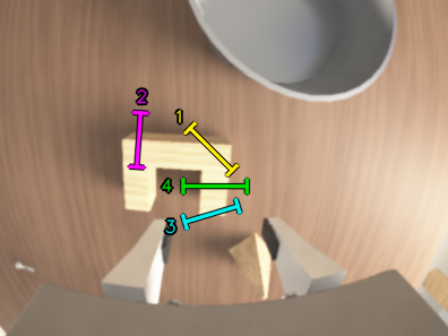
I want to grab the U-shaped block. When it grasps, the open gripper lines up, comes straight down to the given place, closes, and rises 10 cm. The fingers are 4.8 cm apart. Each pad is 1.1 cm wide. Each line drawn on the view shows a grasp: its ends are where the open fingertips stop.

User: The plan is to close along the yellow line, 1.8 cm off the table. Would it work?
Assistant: No
